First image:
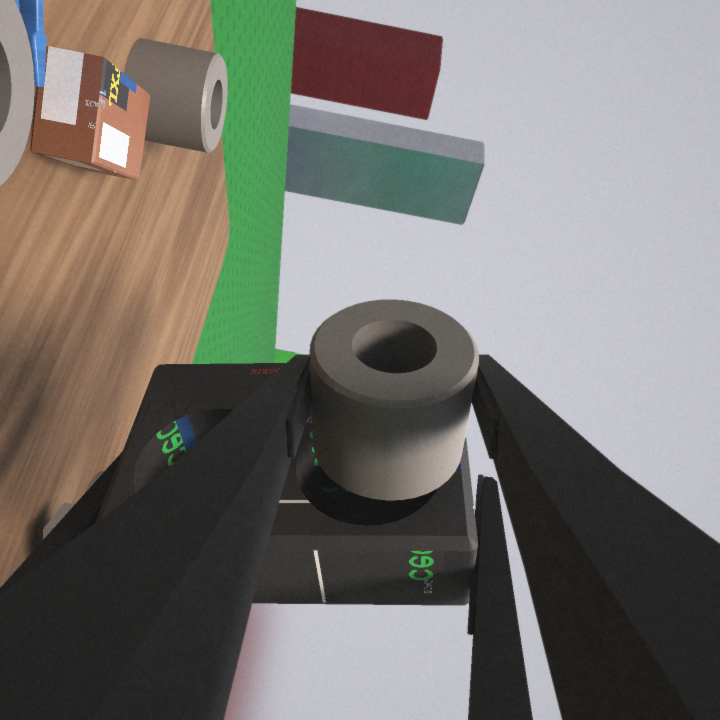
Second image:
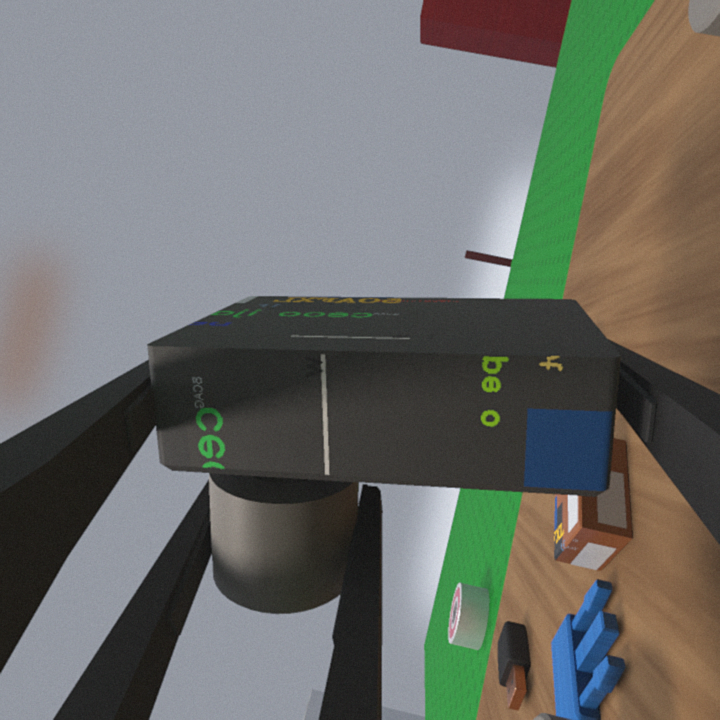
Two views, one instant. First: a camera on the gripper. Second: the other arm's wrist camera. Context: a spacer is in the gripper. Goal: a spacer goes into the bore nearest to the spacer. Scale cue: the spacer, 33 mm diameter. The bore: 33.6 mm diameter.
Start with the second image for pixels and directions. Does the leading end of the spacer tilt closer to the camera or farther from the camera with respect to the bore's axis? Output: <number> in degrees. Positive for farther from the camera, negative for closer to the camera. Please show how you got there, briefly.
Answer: Leading end at (285, 465)
20 mm back along its center line: (285, 543)
If it were straight, that would be at (289, 546)
The difference has a component of 2.9 px farther from the camera
At about 2.28 px/mm, that's 2.9 / 2.28 = 1.3 mm
Its tail end leans asin(1.3 / 20) = 4° that way, so its leading end points closer to the camera
Answer: -4
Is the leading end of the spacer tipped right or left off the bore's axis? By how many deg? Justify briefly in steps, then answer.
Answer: Leading end at (285, 465)
20 mm back along its center line: (285, 543)
If it were straight, that would be at (289, 546)
The difference has a component of 4.4 px left
At about 4.39 px/mm, that's 4.4 / 4.39 = 1.0 mm
Its tail end leans asin(1.0 / 20) = 3° that way, so its leading end points right
Answer: 3 degrees right
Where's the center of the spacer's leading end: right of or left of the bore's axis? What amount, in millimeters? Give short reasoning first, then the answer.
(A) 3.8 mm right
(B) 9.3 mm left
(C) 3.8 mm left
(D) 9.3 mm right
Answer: Leading end at (285, 465), bore at (301, 439)
Gap along the axis ≈ 6.6 mm
Pushed straight in, it lands at (283, 437)
Its miss has a component of 17.6 px left
Scale that way ≈ 4.63 px/mm
Offset = 17.6 / 4.63 = 3.8 mm
Answer: C
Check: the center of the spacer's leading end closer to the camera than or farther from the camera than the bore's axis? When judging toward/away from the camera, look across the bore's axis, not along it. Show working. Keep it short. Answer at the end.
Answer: The second image: leading end at (285, 465), bore at (301, 439)
The first image: leading end at (387, 440), bore at (369, 461)
Let g be the gap along the axis, d the offset away from the second image's camera, and s the offset to the right in the second image
s ≈ -3.8 mm
In the second image it looks 5.4 mm out along the axis: 0.93 g - 0.37 d - 0.01 s = 5.4
In the first image it looks 4.5 mm out along the axis: 0.62 g + 0.73 d + 0.28 s = 4.5
Solving: g = 6.6 mm, d = 2.0 mm
Answer: Farther
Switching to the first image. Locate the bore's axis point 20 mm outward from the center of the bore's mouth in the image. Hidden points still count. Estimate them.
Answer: (365, 400)
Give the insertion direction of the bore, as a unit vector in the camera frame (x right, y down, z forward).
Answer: [0.05, 0.73, 0.68]
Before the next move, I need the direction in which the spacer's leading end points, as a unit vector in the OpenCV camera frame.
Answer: [-0.02, 0.76, 0.65]
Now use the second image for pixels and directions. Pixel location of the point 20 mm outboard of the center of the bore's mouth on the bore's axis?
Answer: (305, 523)
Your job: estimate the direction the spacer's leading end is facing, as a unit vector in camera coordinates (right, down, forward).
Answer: [0.04, -0.95, -0.31]
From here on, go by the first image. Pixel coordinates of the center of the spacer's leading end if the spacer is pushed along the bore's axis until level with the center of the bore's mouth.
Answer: (388, 458)
